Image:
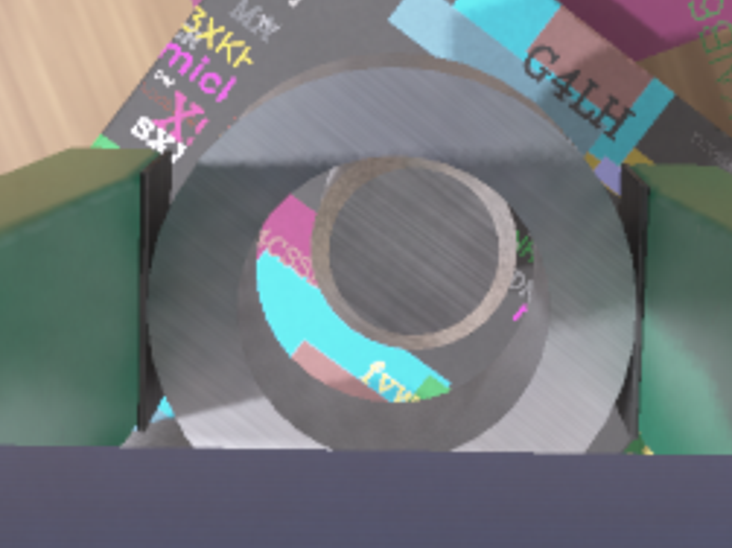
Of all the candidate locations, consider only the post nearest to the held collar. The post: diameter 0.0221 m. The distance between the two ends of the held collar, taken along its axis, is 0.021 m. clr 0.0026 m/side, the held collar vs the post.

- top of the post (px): (414, 252)
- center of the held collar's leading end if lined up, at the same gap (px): (415, 275)
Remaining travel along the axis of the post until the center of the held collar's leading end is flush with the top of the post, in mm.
Can't tell exactly when looking along the axis: about 2 to 22 mm. A look from the side would help.
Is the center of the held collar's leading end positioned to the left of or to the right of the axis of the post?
left
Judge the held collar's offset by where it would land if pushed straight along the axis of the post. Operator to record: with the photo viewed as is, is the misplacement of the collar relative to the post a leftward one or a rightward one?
Leftward
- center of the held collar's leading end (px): (396, 267)
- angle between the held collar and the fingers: 0°
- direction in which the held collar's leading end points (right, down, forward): [-0.09, -0.14, 0.99]
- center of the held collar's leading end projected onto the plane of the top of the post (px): (396, 245)
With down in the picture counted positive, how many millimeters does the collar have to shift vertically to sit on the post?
0.8 mm
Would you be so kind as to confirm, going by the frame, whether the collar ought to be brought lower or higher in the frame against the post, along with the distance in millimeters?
Lower, 0.8 mm
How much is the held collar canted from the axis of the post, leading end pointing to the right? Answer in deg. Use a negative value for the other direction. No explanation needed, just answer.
0
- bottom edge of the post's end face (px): (415, 335)
